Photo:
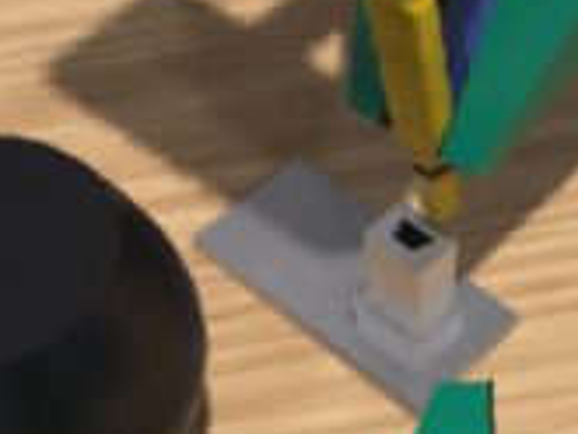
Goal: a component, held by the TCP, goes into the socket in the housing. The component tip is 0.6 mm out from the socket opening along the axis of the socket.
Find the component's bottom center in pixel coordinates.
(438, 209)

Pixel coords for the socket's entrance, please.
(411, 236)

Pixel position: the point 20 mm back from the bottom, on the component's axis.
(421, 119)

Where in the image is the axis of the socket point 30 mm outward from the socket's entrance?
(415, 85)

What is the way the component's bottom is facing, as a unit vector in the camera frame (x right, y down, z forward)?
[0.14, 0.43, 0.89]

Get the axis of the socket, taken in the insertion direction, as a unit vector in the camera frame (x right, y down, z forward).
[-0.02, 0.48, 0.88]

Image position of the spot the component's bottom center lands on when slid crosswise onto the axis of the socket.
(411, 234)

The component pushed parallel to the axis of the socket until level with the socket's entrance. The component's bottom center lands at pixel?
(438, 212)

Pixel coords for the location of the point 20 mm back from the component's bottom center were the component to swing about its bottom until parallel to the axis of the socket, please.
(444, 113)

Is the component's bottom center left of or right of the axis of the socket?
Right

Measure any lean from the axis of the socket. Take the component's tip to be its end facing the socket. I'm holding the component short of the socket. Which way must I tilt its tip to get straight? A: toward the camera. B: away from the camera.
A

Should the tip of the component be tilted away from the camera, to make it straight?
No

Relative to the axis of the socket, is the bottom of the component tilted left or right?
Right

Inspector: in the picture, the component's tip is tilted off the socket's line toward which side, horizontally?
Right

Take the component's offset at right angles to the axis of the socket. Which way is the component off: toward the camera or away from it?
Away from the camera, 5 mm.
